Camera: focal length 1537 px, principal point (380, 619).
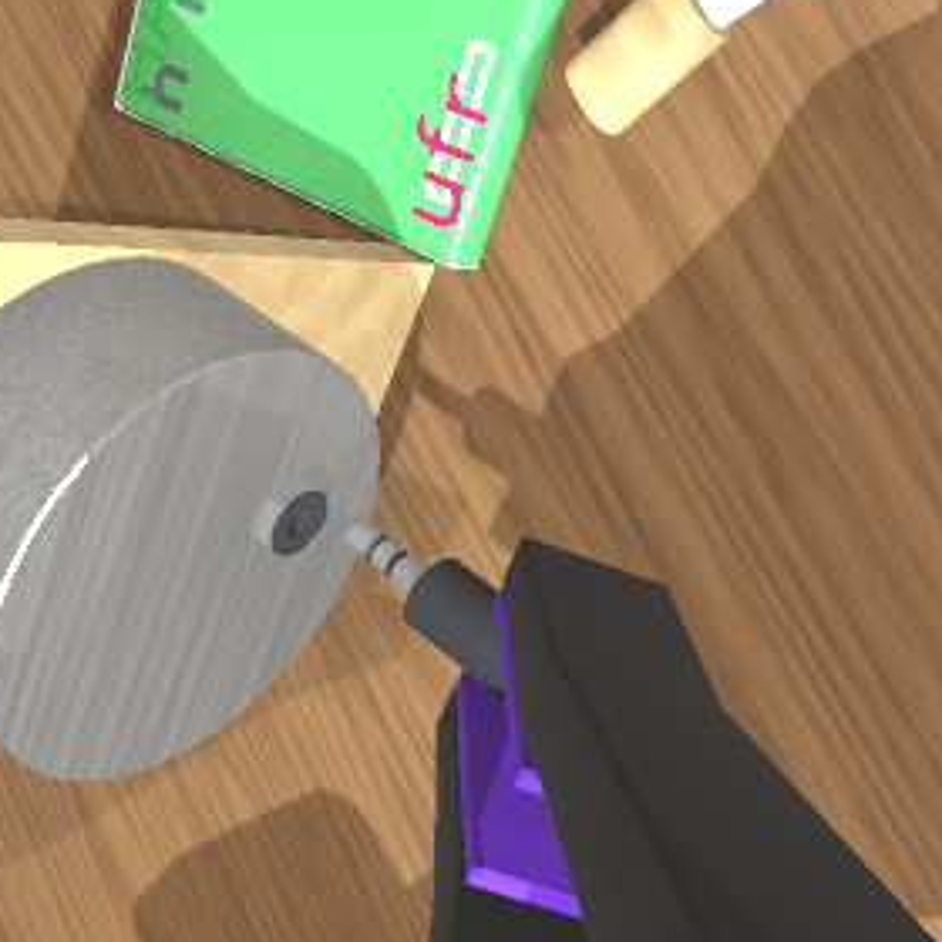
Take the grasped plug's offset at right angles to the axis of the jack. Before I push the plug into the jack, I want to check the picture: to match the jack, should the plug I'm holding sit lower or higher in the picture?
lower

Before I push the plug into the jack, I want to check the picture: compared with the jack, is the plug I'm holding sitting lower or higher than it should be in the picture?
higher

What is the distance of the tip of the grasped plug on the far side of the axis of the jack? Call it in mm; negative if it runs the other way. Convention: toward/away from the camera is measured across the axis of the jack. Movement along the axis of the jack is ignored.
5.5

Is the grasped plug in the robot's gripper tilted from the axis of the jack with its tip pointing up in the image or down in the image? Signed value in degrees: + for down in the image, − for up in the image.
-1
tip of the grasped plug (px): (353, 529)
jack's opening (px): (299, 523)
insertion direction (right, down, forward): [-0.70, -0.54, 0.47]
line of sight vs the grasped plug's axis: 57°
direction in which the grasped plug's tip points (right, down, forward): [-0.67, -0.55, 0.50]
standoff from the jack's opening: 3.1 mm
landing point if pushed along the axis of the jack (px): (335, 516)
